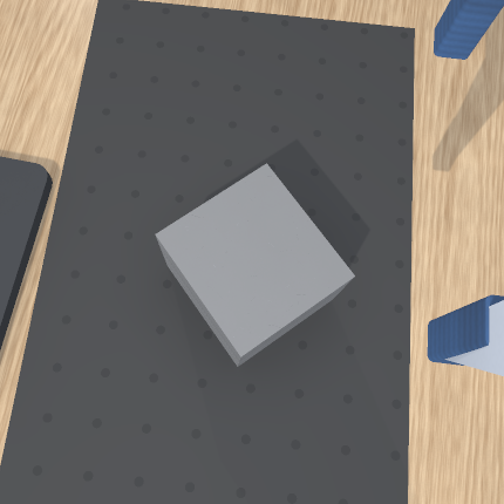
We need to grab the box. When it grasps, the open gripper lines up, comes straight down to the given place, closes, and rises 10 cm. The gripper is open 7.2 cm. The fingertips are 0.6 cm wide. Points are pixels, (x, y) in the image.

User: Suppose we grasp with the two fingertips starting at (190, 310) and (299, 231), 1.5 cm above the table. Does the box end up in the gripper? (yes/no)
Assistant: yes
